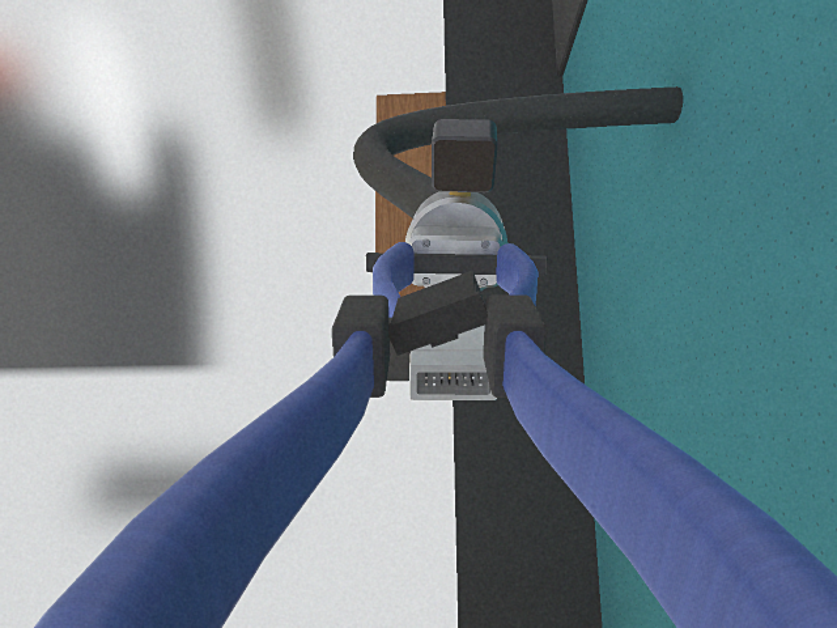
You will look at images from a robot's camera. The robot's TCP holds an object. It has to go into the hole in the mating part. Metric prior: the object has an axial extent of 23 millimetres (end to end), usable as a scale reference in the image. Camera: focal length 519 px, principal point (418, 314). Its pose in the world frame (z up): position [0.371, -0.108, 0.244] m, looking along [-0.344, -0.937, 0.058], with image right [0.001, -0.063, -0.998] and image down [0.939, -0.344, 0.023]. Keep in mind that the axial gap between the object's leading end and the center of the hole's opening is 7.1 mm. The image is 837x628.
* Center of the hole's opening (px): (453, 383)
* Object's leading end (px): (439, 296)
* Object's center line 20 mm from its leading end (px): (437, 320)
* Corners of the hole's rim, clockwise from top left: (416, 371), (491, 372), (490, 394), (416, 394)
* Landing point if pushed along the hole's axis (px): (438, 287)

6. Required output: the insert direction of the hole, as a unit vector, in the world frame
[-0.67, -0.74, 0.03]

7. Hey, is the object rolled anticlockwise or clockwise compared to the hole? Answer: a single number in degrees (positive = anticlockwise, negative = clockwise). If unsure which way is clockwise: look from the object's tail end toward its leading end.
22

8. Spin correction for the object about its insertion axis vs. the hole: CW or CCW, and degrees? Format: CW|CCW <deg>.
CW 22

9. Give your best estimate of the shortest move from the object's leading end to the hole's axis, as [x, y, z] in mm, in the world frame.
[24.0, -21.9, -3.9]

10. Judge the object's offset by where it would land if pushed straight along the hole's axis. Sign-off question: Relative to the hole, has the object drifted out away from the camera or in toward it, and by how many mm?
In toward the camera, 32.6 mm

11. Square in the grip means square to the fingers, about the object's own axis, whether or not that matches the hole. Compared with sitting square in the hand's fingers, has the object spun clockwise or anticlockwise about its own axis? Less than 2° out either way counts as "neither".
Anticlockwise

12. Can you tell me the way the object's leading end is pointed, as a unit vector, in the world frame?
[-0.64, -0.77, -0.01]

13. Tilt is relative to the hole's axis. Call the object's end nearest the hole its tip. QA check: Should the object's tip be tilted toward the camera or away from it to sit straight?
The tip should be tilted 2° toward the camera.
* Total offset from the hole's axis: 32.7 mm
